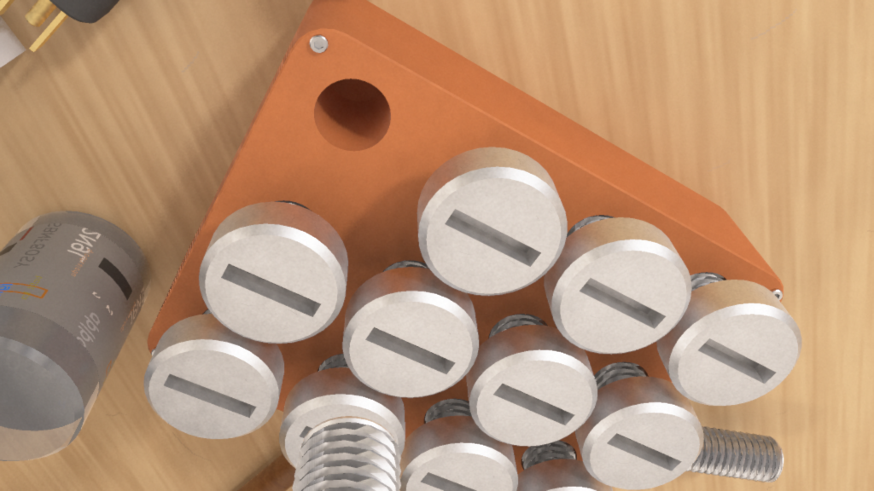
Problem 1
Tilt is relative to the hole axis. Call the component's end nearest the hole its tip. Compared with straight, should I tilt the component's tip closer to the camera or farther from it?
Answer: Closer to the camera.
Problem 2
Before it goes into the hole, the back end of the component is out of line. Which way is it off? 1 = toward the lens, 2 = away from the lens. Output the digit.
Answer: 1
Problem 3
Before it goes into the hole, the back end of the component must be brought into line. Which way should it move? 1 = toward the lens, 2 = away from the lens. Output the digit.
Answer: 2
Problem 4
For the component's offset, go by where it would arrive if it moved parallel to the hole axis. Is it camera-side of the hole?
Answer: No.
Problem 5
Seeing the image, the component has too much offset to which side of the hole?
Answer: The right
